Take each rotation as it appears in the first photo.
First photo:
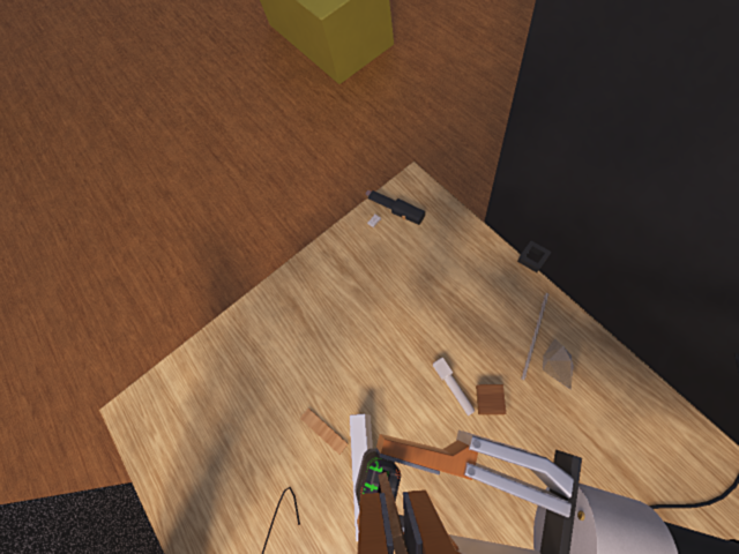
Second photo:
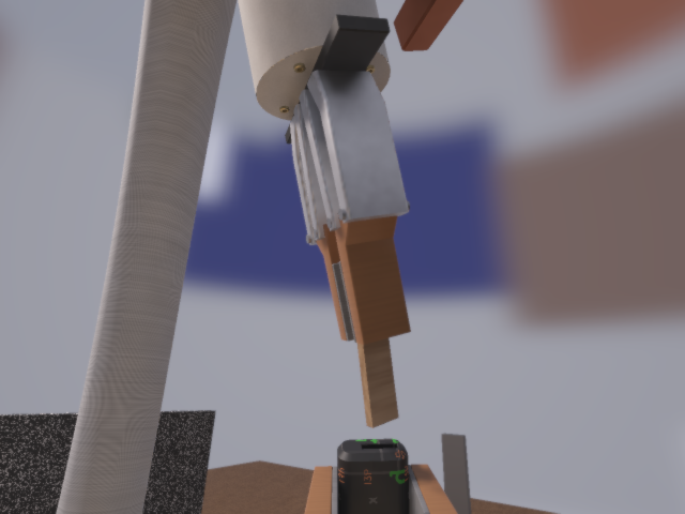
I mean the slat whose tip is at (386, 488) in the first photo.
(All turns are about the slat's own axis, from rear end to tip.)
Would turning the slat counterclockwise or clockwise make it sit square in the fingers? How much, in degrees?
clockwise, 16 degrees

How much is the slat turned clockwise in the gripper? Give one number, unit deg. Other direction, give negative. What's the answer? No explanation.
-16
